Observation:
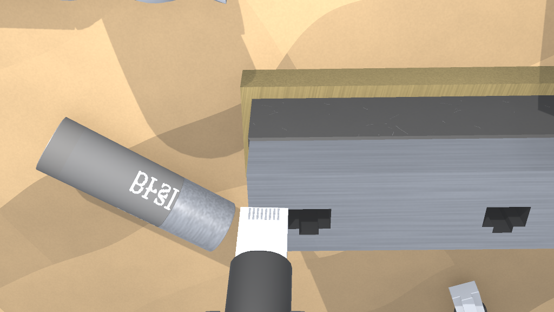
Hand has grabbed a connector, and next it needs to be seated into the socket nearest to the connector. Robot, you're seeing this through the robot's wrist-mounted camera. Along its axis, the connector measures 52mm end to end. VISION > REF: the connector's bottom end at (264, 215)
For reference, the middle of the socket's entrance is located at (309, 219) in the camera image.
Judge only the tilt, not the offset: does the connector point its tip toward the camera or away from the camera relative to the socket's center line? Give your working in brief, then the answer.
Tip at (264, 215)
20 mm back along its center line: (259, 286)
If it were straight, that would be at (262, 274)
The difference has a component of 13.1 px away from the camera
At about 3.23 px/mm, that's 13.1 / 3.23 = 4.1 mm
Its rear end leans asin(4.1 / 20) = 12° that way, so its tip points toward the camera
=> toward

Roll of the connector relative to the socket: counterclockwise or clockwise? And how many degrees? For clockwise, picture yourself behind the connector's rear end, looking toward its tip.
clockwise, 1°

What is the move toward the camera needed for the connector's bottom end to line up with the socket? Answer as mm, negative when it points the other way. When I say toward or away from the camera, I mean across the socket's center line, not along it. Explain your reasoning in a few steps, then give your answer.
Tip at (264, 215), socket at (309, 219)
Gap along the axis ≈ 12.2 mm
Pushed straight in, it lands at (266, 185)
Its miss has a component of 33.7 px toward the camera
Scale that way ≈ 2.89 px/mm
Offset = 33.7 / 2.89 = 11.7 mm
=> -11.7

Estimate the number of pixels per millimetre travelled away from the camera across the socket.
2.8

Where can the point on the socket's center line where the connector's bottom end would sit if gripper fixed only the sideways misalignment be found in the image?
(311, 249)
